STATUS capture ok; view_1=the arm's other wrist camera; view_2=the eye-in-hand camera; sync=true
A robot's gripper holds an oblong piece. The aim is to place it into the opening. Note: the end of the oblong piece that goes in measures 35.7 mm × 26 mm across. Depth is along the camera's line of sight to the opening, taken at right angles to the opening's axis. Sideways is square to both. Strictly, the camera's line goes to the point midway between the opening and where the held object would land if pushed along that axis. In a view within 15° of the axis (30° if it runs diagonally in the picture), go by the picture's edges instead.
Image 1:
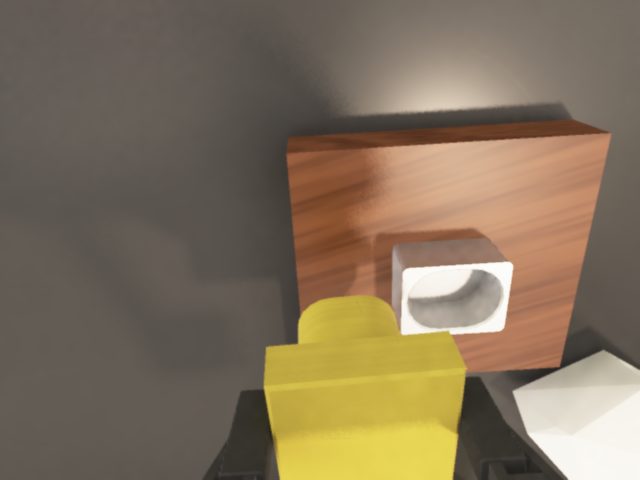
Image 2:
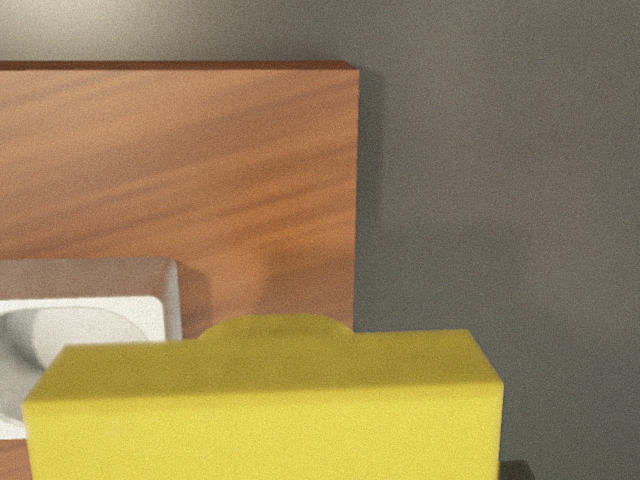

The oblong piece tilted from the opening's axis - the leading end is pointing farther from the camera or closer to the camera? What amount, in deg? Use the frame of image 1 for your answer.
Closer, 4 degrees
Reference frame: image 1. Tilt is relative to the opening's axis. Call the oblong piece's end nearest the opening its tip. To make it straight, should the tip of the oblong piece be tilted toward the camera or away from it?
The tip should be tilted 4° away from the camera.
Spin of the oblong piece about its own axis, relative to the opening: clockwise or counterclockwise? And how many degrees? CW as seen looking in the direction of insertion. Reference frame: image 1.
Counterclockwise, 1 degree
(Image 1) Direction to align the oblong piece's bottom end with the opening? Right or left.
Right
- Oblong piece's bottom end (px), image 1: (346, 325)
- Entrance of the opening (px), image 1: (455, 301)
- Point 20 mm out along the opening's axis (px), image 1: (472, 333)
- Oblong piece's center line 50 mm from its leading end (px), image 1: (367, 444)
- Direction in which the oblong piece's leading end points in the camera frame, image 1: [-0.06, -0.49, 0.87]
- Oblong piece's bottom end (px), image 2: (277, 378)
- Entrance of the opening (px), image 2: (62, 370)
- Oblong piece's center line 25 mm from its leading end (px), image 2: (276, 458)
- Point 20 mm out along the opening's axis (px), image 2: (27, 433)
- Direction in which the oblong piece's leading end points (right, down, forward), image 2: [-0.06, -0.28, 0.96]
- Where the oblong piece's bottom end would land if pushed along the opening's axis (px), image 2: (277, 354)
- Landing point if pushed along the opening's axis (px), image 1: (344, 311)
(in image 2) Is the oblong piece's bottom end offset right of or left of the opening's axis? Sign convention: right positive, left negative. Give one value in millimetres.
39.9
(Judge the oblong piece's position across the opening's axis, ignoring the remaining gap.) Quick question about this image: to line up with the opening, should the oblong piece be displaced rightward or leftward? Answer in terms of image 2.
It should be displaced leftward.
